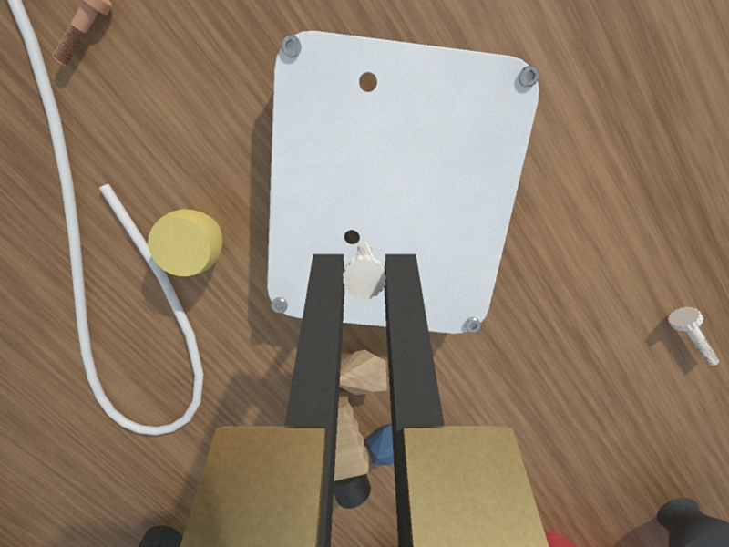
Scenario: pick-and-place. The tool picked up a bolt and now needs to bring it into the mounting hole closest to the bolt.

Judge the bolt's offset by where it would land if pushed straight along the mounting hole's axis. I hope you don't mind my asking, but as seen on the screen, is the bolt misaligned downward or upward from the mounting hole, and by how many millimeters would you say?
Upward, 1 mm
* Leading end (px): (364, 248)
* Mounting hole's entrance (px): (351, 237)
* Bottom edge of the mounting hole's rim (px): (351, 245)
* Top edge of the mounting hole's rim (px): (351, 229)
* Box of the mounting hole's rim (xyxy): [343, 229, 359, 245]
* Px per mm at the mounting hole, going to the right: 2.6
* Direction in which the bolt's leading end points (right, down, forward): [0.00, -0.33, 0.94]
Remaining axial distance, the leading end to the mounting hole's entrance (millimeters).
Can't tell exactly when looking along the axis: about 7 to 23 mm. A look from the side would help.
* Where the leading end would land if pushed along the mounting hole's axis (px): (364, 236)
